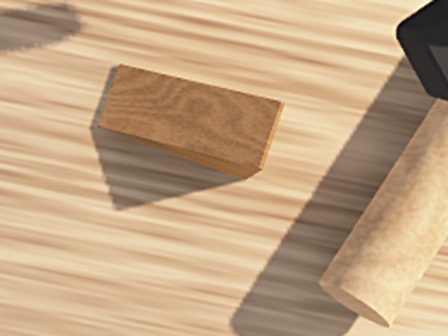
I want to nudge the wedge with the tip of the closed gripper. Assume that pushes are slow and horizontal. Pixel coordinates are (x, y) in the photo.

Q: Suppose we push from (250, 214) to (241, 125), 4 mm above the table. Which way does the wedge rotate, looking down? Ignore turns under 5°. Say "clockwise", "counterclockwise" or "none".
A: counterclockwise
